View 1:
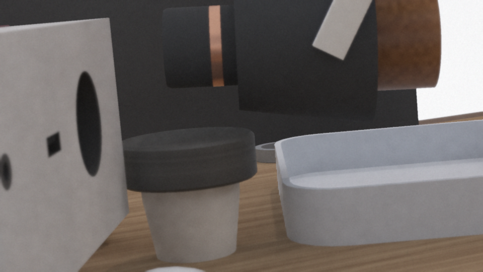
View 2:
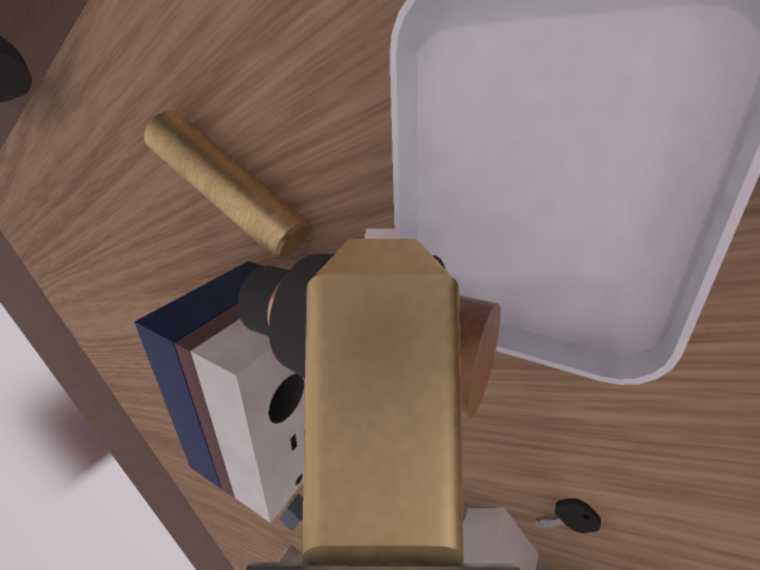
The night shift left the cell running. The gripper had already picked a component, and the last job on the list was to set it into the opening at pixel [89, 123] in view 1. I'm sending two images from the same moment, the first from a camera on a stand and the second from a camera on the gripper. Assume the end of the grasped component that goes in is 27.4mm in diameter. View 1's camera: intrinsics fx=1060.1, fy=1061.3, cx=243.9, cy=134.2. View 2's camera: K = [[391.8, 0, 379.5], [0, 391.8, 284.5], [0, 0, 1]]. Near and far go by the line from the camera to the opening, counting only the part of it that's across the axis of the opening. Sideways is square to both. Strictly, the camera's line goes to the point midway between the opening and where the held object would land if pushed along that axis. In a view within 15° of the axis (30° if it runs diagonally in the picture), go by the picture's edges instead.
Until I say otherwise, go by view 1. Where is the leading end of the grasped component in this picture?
(165, 48)

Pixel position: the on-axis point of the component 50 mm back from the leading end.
(311, 41)

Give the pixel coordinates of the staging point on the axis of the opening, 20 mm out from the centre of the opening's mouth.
(162, 118)

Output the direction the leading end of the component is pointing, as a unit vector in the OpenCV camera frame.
[-1.00, 0.05, 0.00]

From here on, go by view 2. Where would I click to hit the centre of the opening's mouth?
(287, 398)

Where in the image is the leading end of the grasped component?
(262, 298)

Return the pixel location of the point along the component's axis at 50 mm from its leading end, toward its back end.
(369, 327)

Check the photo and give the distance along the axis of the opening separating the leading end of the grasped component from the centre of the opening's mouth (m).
0.0105 m

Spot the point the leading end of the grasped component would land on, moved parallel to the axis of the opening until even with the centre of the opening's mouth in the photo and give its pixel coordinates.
(243, 290)

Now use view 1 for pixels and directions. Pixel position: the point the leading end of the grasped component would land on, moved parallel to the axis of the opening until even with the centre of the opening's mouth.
(135, 51)

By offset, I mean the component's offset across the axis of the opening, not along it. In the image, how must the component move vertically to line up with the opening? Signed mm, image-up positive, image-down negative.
-20.7 mm

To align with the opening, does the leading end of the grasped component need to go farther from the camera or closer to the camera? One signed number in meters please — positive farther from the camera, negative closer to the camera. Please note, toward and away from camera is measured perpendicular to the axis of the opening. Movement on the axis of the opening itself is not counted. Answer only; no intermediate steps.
-0.0775

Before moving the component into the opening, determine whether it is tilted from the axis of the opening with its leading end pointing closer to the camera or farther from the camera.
Closer

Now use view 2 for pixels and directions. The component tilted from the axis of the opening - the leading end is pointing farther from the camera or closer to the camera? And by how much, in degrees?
Farther, 2 degrees
